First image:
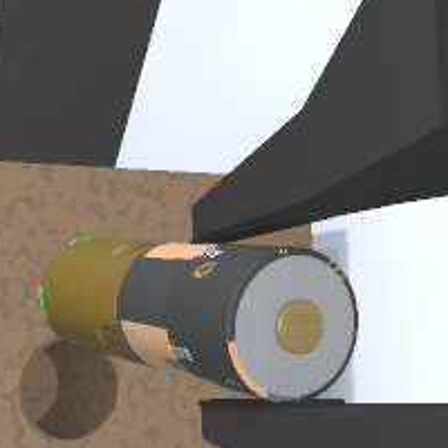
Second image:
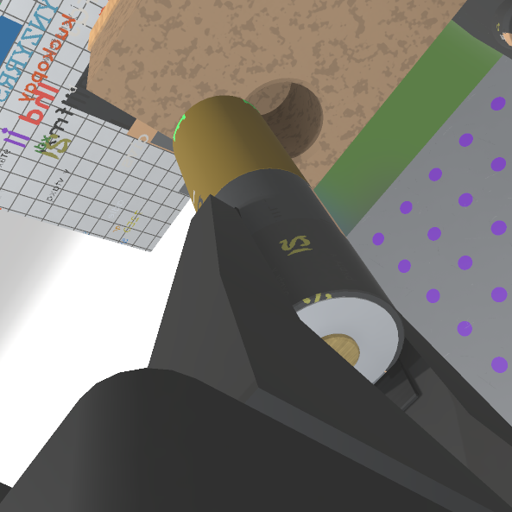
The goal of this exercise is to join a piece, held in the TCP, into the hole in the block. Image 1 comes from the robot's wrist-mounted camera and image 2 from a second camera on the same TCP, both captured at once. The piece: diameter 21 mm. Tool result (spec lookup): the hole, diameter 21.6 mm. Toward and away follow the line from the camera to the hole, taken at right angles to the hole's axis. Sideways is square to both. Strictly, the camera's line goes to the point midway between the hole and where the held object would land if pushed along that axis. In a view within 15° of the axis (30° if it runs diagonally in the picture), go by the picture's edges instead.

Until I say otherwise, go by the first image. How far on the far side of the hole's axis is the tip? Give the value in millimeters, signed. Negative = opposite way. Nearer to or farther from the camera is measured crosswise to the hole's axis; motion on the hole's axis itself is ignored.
-6.6
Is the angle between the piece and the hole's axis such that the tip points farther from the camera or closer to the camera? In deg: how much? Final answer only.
0 degrees
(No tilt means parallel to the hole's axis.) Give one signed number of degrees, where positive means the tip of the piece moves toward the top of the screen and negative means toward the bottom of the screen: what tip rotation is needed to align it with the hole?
-6
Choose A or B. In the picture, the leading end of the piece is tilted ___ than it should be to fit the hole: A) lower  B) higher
B
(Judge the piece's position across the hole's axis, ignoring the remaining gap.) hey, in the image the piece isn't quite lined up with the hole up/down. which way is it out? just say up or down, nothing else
up
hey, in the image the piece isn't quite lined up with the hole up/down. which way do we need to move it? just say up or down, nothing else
down
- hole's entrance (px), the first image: [74, 389]
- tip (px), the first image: [90, 292]
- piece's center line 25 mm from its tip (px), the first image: [147, 301]
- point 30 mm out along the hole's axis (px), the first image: [135, 396]
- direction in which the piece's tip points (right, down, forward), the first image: [-0.48, -0.08, 0.87]
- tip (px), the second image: [218, 138]
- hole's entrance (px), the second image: [282, 124]
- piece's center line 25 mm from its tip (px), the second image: [247, 193]
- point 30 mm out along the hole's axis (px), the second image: [312, 172]
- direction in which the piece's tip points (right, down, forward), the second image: [-0.10, -0.50, 0.86]
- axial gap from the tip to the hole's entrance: 23.4 mm
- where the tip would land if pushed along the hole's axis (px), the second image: [206, 105]
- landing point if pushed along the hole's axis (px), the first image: [46, 297]
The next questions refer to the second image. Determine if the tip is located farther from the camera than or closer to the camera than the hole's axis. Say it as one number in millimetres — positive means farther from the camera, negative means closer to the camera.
-14.4
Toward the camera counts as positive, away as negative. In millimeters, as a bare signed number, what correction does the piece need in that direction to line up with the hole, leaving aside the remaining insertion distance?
-14.4
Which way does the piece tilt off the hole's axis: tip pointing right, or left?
left
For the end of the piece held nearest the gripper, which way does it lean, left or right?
right
